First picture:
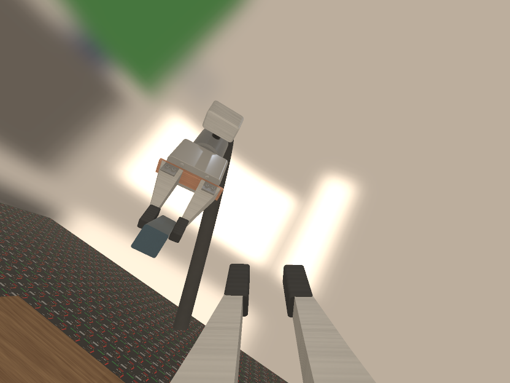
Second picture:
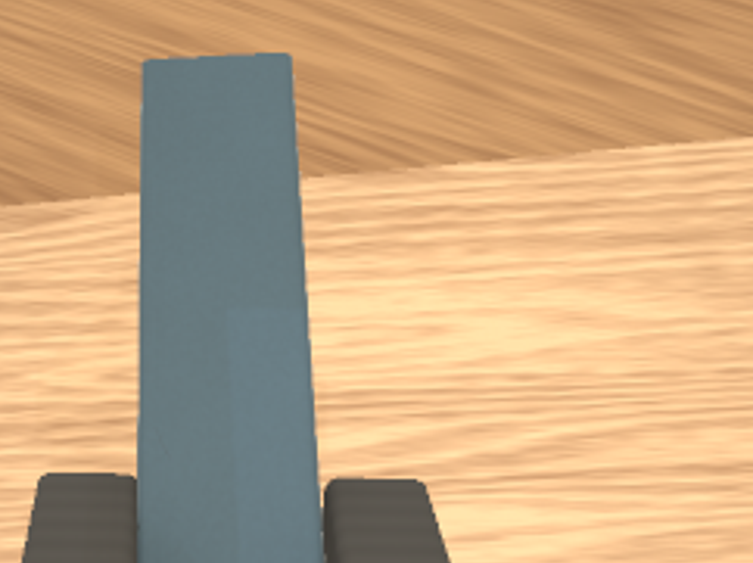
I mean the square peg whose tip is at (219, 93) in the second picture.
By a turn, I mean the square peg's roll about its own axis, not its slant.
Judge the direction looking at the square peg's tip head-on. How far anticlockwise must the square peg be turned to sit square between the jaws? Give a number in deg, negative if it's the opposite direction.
+5
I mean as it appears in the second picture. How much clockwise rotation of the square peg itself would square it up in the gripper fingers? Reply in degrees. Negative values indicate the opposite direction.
+5
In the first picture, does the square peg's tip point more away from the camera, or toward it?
Toward
